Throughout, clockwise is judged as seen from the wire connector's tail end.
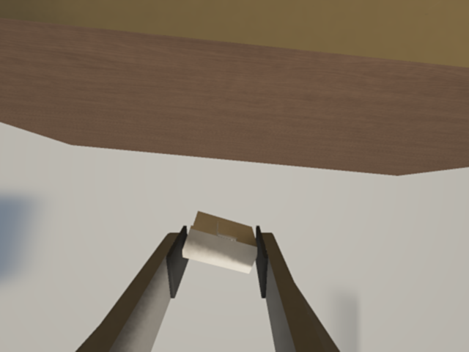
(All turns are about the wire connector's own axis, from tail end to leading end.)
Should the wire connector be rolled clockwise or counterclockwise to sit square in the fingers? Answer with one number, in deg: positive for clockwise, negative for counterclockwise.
-20
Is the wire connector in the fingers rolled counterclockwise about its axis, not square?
no
